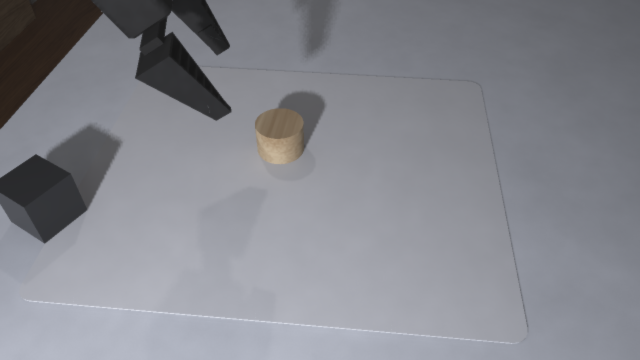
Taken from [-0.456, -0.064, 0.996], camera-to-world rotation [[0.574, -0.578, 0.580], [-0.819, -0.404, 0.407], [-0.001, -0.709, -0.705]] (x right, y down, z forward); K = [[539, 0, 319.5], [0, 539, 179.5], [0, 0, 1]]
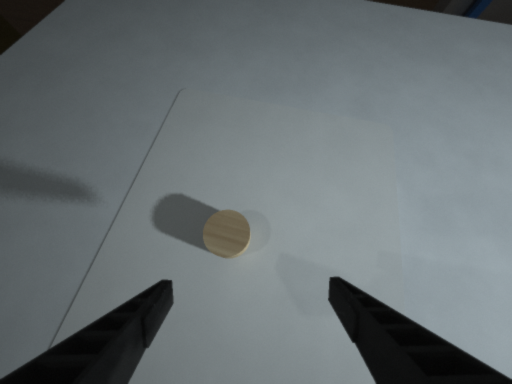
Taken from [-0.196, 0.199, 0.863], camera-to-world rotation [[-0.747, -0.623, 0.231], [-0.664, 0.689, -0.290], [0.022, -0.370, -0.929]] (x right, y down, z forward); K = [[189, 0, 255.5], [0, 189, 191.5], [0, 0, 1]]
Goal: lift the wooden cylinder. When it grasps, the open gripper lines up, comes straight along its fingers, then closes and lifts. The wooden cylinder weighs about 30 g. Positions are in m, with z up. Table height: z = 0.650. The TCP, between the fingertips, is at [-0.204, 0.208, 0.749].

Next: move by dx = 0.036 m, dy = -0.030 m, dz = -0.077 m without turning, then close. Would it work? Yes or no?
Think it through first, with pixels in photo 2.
Open fingertips: [203, 230] and [286, 229]
Their height above the table: 0.021 m
Way in: clear.
The fingers overlap it by 0.016 m from their tips.
Width at the pads: 0.044 m
Once gripped, the pads press on it head-on.
Weight: about 30 g
Center of mass: [228, 234]
The pads can hold that.
Answer: Yes

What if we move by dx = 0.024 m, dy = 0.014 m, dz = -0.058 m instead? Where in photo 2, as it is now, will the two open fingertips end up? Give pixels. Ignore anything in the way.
[168, 274] and [269, 273]

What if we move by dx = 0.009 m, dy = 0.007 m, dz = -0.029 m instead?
[173, 285] and [296, 283]

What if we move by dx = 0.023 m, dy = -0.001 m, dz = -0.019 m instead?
[162, 260] and [289, 259]

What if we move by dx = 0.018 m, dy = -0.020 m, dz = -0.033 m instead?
[195, 245] and [306, 244]

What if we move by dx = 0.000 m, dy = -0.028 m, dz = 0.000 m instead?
[212, 249] and [355, 248]

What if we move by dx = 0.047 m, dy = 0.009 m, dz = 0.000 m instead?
[108, 243] and [252, 241]

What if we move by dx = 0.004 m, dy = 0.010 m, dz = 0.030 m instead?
[116, 314] and [335, 309]

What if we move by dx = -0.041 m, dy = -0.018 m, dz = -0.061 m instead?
[251, 301] and [353, 299]
